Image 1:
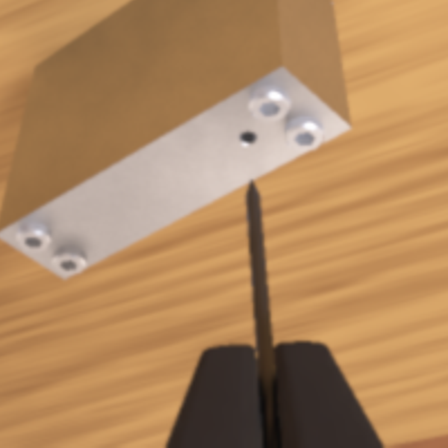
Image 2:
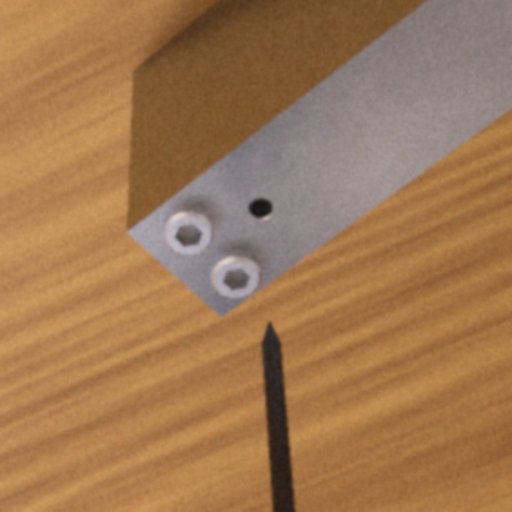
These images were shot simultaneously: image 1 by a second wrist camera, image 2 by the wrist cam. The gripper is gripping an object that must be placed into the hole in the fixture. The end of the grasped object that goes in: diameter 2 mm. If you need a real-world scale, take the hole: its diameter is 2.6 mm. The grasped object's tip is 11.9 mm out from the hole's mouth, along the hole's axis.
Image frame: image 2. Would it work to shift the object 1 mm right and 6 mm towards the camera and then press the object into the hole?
Not yet. Swing the object's back end 2° right and 5° towards the camera, pivoting on its tip. Then make that move, and push it straight in.

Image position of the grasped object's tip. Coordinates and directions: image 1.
x=251, y=179

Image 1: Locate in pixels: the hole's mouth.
x=248, y=138

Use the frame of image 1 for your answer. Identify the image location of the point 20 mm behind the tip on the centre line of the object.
x=261, y=312

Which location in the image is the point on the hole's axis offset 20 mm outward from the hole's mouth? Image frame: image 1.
x=251, y=259

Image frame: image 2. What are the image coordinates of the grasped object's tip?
x=269, y=322

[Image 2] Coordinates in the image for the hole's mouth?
x=260, y=209

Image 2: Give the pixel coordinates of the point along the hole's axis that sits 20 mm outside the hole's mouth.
x=278, y=330

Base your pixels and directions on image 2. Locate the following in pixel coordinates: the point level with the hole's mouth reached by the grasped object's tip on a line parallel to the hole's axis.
x=259, y=252

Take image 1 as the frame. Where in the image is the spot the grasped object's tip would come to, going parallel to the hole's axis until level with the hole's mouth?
x=249, y=111

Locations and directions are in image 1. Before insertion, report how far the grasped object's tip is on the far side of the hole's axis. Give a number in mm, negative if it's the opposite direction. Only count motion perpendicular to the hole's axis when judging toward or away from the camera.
-6

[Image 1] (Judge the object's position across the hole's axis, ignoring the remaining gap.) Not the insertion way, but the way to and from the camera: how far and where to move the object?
6 mm farther from the camera
